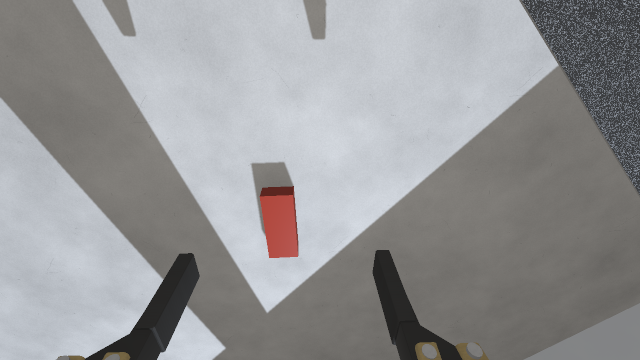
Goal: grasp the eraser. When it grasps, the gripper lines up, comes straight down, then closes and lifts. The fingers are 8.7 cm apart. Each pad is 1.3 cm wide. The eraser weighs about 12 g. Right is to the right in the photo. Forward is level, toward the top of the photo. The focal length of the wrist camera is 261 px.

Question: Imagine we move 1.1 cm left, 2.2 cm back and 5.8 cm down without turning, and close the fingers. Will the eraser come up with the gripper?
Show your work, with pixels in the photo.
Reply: Open fingertips: [218, 226] and [338, 225]
Their height above the table: 0.8 cm
Way in: clear.
The fingers overlap it by 0.5 cm from their tips.
Width at the pads: 2.1 cm
Once gripped, the pads press on it head-on.
Weight: about 12 g
Center of mass: [281, 223], 0.1 cm horizontally from the middle of where it's gripped
The pads can hold that.
Answer: Yes.

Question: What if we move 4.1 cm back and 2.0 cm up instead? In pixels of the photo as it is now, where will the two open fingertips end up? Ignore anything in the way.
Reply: [201, 354] and [375, 349]

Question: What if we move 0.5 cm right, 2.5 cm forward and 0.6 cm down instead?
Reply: [200, 214] and [385, 212]

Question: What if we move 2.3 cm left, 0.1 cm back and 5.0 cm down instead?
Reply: [190, 208] and [322, 207]

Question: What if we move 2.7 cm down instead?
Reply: [214, 229] and [363, 227]

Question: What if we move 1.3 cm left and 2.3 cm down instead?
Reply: [190, 234] and [343, 232]

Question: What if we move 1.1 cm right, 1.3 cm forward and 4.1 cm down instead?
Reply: [235, 197] and [377, 196]
